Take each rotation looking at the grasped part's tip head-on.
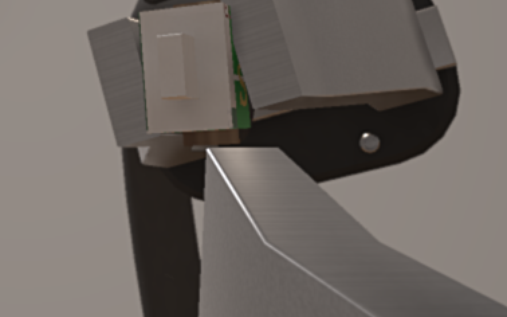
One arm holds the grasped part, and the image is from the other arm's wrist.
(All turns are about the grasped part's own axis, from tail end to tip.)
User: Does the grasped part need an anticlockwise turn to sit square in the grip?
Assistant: Yes
